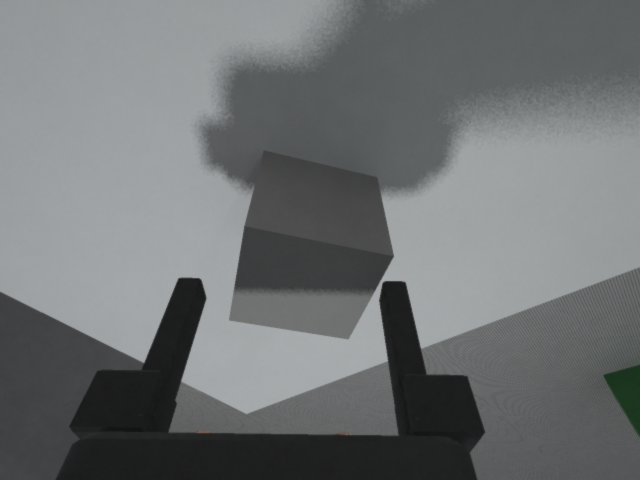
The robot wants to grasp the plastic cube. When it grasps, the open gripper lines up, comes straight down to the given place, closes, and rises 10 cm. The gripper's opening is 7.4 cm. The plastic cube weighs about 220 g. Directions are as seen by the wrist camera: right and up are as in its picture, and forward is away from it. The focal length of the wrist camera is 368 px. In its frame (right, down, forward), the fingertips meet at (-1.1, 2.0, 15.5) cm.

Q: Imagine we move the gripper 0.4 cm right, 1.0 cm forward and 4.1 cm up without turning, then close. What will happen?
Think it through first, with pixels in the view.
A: Open fingertips: (221, 192) and (386, 195)
Their height above the table: 3.6 cm
Way in: clear.
The fingers overlap it by 2.7 cm from their tips.
They meet a corner or a slope.
That's too steep for friction to hold.
Answer: It slips out as the fingers close.

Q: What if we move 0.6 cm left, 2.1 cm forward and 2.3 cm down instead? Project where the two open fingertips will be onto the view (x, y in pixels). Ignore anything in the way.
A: (206, 329) and (360, 331)

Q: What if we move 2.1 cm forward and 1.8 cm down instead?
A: (218, 319) and (373, 321)

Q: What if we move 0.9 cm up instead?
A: (205, 264) and (380, 267)

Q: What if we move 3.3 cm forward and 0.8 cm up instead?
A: (225, 262) and (369, 265)

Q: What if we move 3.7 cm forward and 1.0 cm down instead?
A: (227, 297) and (368, 299)

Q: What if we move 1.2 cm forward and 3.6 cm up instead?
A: (213, 204) and (376, 207)

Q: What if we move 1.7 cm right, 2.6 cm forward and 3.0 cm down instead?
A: (256, 340) and (405, 342)
